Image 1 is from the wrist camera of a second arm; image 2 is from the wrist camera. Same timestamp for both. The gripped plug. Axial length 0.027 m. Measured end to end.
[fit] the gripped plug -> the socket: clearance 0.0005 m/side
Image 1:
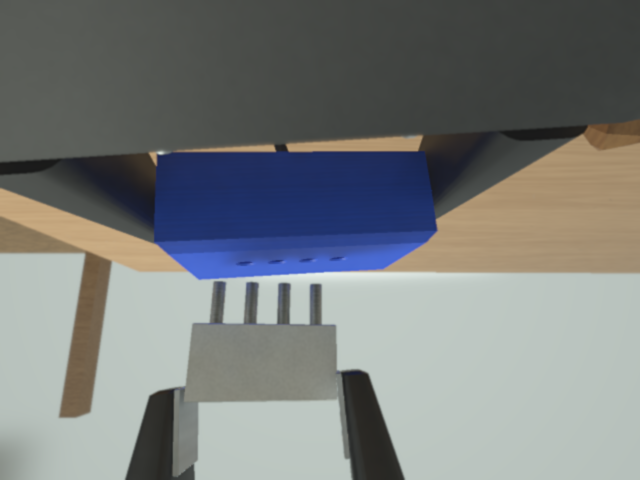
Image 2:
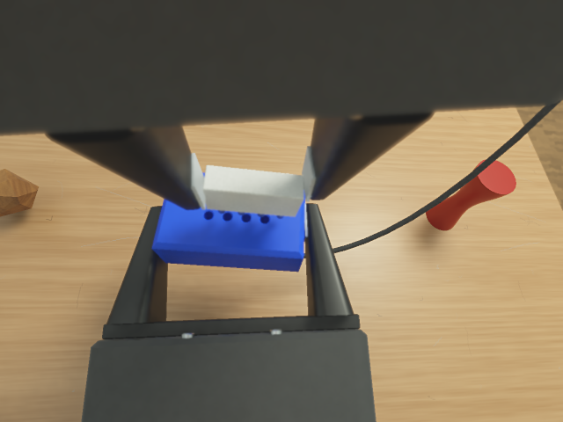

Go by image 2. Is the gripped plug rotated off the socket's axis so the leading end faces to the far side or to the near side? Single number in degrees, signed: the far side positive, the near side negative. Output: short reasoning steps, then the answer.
Leading end at [251, 212]
20 mm back along its center line: [254, 191]
If it were straight, that would be at [249, 188]
The difference has a component of 3.6 px to the near side
At about 2.47 px/mm, that's 3.6 / 2.47 = 1.5 mm
Its rear end leans asin(1.5 / 20) = 4° that way, so its leading end points to the far side
Answer: 4
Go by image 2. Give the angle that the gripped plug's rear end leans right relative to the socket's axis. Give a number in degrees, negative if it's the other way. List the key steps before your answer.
Leading end at [251, 212]
20 mm back along its center line: [254, 191]
If it were straight, that would be at [249, 188]
The difference has a component of 4.4 px right
At about 2.85 px/mm, that's 4.4 / 2.85 = 1.5 mm
Its rear end leans asin(1.5 / 20) = 4° that way, so its leading end points left
Answer: 4
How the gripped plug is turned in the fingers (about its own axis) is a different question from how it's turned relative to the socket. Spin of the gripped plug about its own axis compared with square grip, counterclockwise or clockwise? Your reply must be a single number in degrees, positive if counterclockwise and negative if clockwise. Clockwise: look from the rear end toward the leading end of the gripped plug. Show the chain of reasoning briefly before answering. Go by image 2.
Across its leading end, its midline runs from [218, 209] to [283, 215]
Square in the fingers, that would run from [217, 214] to [283, 211]
So it's rolled about 8° clockwise
Answer: -8
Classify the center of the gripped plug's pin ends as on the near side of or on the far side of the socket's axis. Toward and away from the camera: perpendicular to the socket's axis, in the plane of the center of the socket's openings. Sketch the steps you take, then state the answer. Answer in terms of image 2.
Image 2: leading end at [251, 212], socket at [236, 217]
Image 1: leading end at [268, 283], socket at [292, 261]
Let g be the gap along the axis, d the offset away from image 2's camera, and s the offset to the right in image 2
s ≈ 6.3 mm
In image 2 it looks 0.6 mm out along the axis: 0.43 g + 0.9 d - 0.05 s = 0.6
In image 1 it looks 5.1 mm out along the axis: 0.98 g + 0.2 d + 0.03 s = 5.1
Solving: g = 5.3 mm, d = -1.5 mm
Answer: near side
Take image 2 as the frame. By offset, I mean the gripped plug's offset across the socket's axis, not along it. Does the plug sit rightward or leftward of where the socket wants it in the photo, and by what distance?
Rightward, 6.3 mm
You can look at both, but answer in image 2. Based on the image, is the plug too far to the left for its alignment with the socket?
No
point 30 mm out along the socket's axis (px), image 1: [300, 384]
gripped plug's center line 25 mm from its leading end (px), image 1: [263, 389]
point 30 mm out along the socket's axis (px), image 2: [229, 179]
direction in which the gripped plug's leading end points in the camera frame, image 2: [-0.14, 0.37, 0.92]
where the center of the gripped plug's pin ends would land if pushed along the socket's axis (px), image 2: [251, 218]
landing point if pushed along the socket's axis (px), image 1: [267, 262]
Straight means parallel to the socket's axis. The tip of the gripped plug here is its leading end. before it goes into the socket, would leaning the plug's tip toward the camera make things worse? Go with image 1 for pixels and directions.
no
